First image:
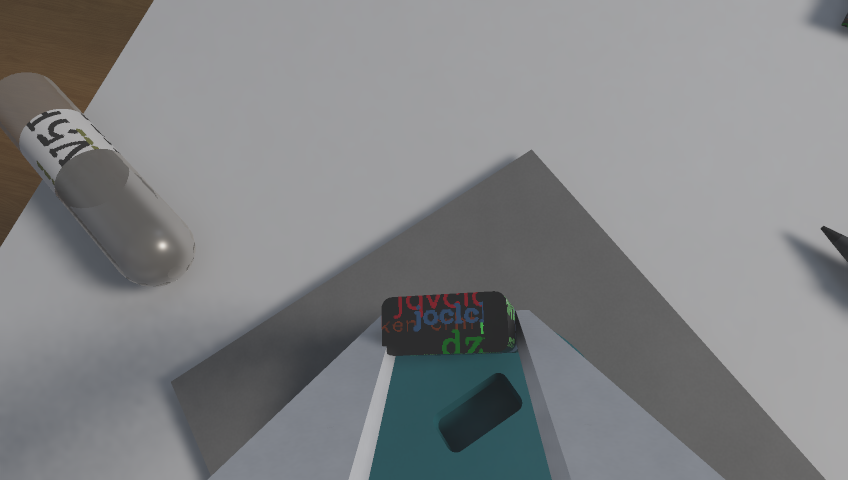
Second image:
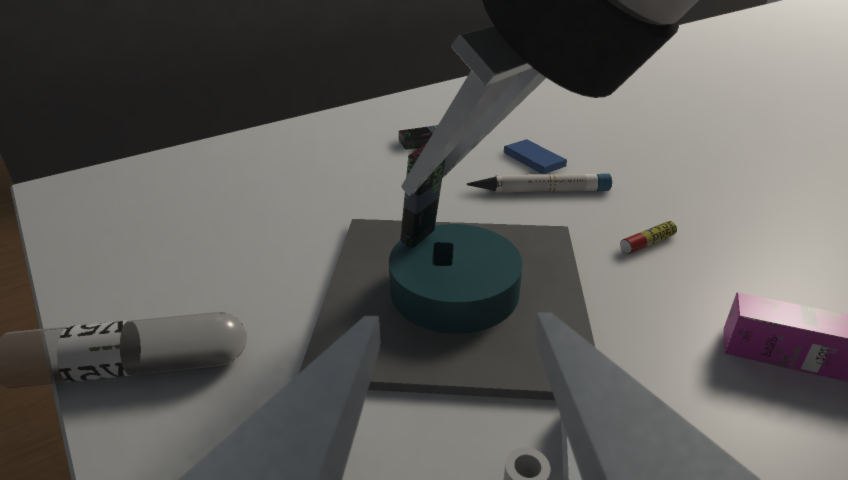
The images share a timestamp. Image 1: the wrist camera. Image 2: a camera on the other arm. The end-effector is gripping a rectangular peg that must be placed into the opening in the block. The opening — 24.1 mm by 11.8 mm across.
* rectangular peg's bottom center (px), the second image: [417, 234]
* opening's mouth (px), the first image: [477, 411]
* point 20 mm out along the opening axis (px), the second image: [443, 224]
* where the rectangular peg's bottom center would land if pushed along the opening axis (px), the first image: [482, 338]
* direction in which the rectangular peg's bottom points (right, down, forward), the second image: [-0.10, 0.71, 0.70]
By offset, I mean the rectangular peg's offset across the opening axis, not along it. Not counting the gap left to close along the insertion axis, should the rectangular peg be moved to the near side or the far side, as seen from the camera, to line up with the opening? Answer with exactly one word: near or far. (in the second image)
near
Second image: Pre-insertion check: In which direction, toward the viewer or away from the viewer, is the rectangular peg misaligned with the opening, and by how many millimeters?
Away from the viewer, 14.1 mm
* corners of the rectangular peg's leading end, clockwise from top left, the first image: [441, 317], [522, 313], [524, 352], [443, 355]
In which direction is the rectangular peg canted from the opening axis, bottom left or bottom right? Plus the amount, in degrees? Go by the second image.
6 degrees left
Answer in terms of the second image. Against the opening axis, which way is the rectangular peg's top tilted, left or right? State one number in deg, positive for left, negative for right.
-6
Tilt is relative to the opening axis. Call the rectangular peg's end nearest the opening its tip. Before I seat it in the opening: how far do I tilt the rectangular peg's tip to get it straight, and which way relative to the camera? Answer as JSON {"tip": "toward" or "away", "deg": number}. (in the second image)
{"tip": "toward", "deg": 11}
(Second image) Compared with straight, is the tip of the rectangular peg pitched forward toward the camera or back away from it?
The tip is pitched back away from the camera.
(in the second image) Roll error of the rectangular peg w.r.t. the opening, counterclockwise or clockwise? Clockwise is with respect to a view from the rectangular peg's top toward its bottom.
clockwise
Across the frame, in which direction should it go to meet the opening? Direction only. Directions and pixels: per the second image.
right
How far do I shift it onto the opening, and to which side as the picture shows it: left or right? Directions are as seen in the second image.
14.9 mm to the right
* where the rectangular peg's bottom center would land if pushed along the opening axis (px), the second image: [417, 240]
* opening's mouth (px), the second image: [442, 253]
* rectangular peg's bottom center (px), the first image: [482, 334]
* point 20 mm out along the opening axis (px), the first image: [473, 402]
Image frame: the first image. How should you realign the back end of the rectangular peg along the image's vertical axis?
Tilt it up
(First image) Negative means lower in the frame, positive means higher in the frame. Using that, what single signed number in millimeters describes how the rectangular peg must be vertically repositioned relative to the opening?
-20.4 mm
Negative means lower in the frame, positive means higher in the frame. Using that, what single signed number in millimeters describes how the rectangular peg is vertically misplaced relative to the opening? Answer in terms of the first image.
+20.4 mm
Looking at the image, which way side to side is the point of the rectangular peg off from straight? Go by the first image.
Right
